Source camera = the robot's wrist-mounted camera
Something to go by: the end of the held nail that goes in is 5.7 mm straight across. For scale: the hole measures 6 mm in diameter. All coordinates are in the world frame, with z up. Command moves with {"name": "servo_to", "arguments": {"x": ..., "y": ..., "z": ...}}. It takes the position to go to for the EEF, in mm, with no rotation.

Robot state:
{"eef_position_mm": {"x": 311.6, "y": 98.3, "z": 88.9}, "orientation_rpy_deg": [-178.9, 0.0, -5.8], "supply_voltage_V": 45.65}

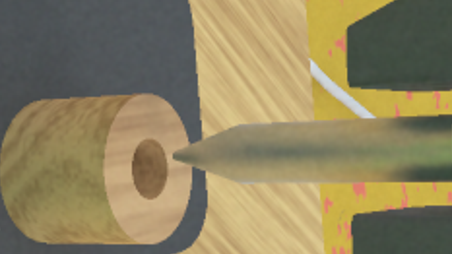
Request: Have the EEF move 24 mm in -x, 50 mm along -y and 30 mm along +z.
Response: {"name": "servo_to", "arguments": {"x": 287.6, "y": 48.3, "z": 118.9}}

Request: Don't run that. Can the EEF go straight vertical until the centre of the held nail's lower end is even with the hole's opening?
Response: {"name": "servo_to", "arguments": {"x": 311.6, "y": 98.3, "z": 87.5}}
